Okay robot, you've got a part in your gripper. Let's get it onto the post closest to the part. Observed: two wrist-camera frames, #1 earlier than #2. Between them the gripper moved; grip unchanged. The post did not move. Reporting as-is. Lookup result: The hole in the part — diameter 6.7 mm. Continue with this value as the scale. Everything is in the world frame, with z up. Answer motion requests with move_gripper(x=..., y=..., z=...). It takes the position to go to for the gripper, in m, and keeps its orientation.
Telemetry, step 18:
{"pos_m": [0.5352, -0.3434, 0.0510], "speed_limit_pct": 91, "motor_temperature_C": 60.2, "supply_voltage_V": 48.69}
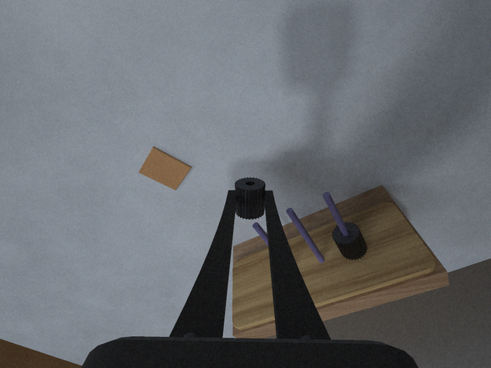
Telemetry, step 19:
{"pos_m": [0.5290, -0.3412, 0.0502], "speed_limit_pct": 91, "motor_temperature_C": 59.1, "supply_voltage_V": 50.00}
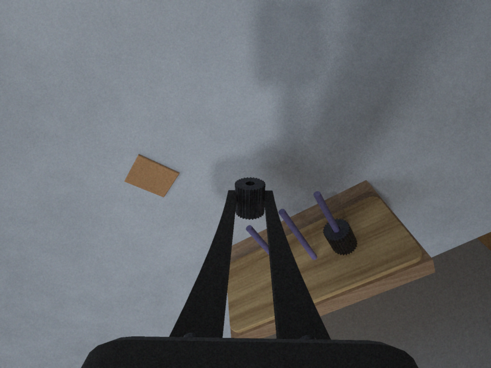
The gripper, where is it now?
[0.5290, -0.3412, 0.0502]

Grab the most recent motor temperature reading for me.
59.1 C

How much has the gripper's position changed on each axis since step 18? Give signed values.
[-0.0062, 0.0022, -0.0008]

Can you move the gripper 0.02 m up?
move_gripper(x=0.5290, y=-0.3412, z=0.0702)
